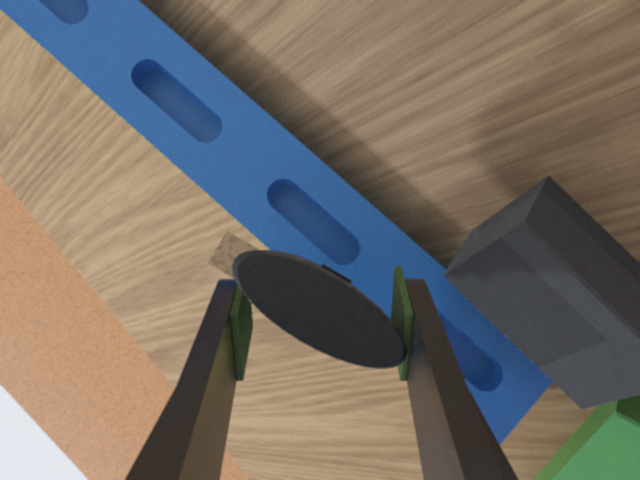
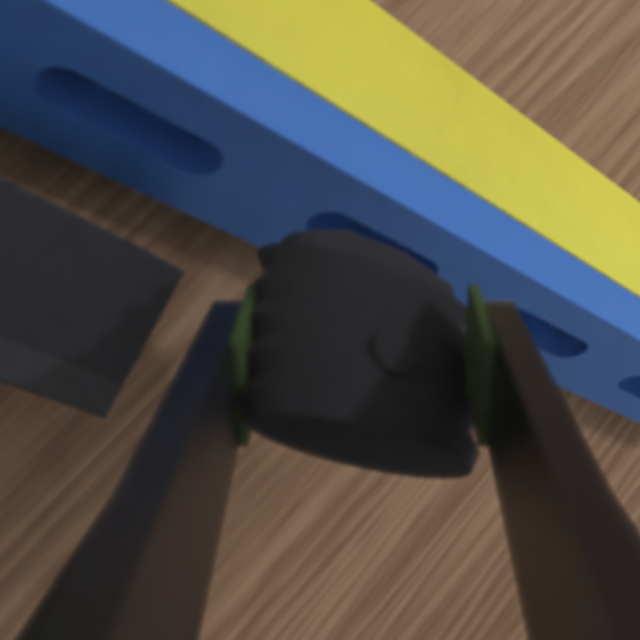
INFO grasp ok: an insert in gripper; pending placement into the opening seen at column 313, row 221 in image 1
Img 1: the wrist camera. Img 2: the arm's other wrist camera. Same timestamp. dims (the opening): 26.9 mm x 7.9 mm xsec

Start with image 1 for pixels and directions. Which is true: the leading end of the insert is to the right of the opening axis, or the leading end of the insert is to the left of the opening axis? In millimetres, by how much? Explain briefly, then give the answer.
Leading end at (317, 295), opening at (313, 221)
Gap along the axis ≈ 11.4 mm
Pushed straight in, it lands at (317, 293)
Its miss has a component of 4.2 px right
Scale that way ≈ 4.26 px/mm
Offset = 4.2 / 4.26 = 1.0 mm
Answer: right, 1.0 mm
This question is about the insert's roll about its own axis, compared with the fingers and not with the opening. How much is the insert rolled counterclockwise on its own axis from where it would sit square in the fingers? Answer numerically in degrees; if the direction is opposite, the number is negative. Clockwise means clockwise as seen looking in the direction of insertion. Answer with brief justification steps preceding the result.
Across its leading end, its midline runs from (293, 281) to (340, 309)
Square in the fingers, that would run from (289, 295) to (344, 295)
So it's rolled about 30° clockwise
Answer: -30
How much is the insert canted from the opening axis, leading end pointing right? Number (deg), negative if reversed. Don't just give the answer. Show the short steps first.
Leading end at (317, 295)
20 mm back along its center line: (319, 304)
If it were straight, that would be at (316, 299)
The difference has a component of 2.9 px right
At about 5.67 px/mm, that's 2.9 / 5.67 = 0.5 mm
Its tail end leans asin(0.5 / 20) = 1° that way, so its leading end points left
Answer: -1
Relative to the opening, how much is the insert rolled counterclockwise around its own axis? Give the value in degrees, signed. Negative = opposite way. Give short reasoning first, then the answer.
Across its leading end, its midline runs from (293, 281) to (340, 309)
Matched to the opening, that would run from (296, 276) to (337, 313)
So it's rolled about 11° counterclockwise
Answer: 11
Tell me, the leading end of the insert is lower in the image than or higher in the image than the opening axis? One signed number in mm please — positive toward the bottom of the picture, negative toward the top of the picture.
16.8
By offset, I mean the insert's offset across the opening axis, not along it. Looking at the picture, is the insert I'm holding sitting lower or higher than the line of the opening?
lower
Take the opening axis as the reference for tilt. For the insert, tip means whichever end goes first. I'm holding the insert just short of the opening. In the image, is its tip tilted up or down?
Up
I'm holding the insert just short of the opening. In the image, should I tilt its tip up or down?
Down
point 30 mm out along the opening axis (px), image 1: (310, 206)
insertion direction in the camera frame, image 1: [0.00, 0.07, 1.00]
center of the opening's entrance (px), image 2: (375, 249)
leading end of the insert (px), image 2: (370, 247)
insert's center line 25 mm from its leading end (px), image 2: (366, 411)
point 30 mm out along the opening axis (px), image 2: (376, 419)
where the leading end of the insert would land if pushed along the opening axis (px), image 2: (369, 184)
